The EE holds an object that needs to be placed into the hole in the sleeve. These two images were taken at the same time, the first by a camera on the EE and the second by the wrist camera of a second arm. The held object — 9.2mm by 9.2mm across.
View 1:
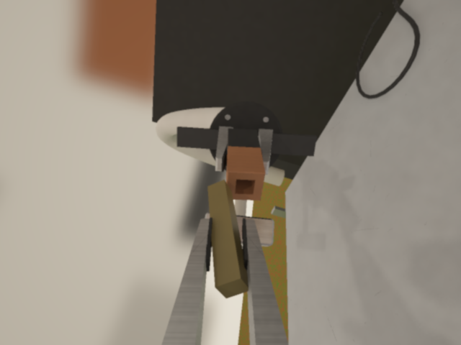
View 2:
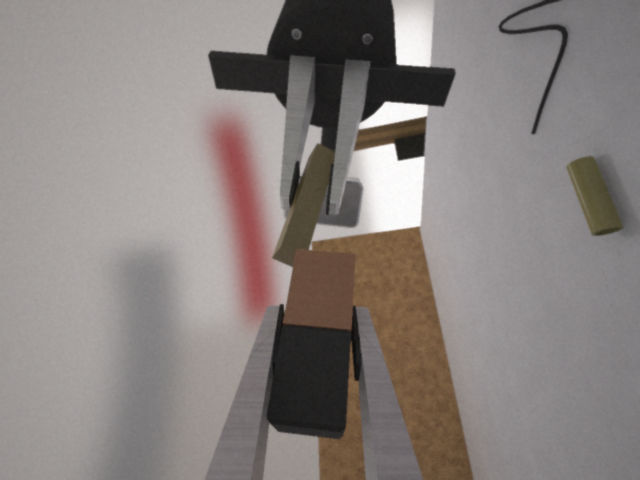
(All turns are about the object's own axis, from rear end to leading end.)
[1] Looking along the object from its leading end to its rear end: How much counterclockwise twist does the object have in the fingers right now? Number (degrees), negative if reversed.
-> -24
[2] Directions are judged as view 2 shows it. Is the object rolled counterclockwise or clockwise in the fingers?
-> clockwise
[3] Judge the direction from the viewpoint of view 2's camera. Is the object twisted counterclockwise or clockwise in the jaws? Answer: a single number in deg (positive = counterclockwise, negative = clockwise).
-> -24
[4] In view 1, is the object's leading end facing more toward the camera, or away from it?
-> away
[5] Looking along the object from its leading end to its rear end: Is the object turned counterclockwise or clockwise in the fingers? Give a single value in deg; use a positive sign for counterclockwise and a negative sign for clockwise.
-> -24
